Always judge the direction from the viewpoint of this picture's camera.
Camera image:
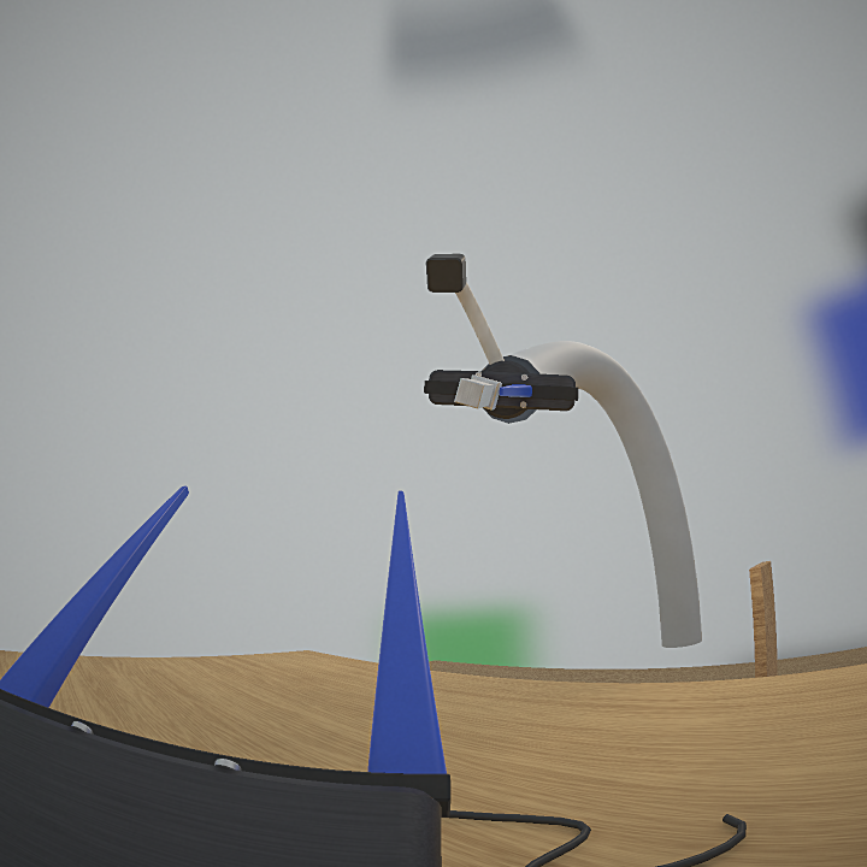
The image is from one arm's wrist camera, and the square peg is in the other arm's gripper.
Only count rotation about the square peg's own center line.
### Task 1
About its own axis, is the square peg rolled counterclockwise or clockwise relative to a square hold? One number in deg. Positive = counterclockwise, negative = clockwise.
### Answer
-13.7
